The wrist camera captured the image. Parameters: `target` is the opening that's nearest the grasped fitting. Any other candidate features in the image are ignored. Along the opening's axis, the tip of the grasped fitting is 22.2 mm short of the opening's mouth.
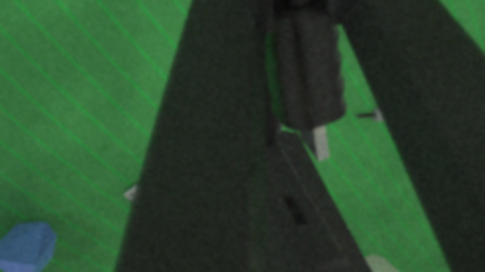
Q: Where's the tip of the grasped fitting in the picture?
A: [314, 147]
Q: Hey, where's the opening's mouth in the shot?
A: [295, 210]
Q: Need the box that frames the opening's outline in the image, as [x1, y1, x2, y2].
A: [281, 194, 309, 225]
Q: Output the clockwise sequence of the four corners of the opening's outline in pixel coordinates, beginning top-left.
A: [281, 196], [292, 194], [309, 224], [297, 225]
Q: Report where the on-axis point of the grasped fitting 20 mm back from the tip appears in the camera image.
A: [305, 82]
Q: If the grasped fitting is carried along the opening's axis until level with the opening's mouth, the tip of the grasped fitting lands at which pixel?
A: [294, 209]
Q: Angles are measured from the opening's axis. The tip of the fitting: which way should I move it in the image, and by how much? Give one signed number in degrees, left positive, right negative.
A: 19°
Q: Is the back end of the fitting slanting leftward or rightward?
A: It slants leftward.
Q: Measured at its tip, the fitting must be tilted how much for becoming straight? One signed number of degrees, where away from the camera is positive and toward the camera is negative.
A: -5°
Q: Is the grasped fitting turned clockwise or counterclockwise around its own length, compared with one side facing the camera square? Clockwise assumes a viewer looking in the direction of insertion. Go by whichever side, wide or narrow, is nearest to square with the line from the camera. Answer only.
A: Counterclockwise
